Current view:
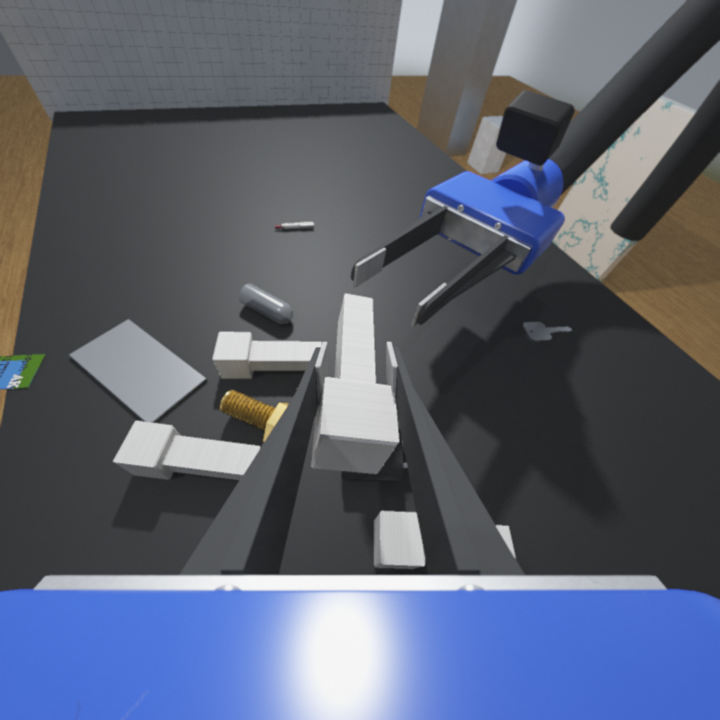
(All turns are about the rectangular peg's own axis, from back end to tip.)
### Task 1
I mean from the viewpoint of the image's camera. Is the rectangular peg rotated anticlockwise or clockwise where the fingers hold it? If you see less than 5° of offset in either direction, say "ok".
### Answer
clockwise

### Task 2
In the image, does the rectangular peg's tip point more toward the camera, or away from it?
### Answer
away

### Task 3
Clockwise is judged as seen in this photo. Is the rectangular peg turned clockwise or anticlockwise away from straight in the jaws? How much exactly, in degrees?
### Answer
13° clockwise

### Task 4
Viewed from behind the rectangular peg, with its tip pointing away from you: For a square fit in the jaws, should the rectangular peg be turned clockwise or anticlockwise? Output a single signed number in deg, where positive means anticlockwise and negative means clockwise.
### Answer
+13

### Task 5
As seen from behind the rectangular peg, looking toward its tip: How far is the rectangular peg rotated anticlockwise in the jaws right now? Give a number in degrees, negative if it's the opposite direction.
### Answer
-13
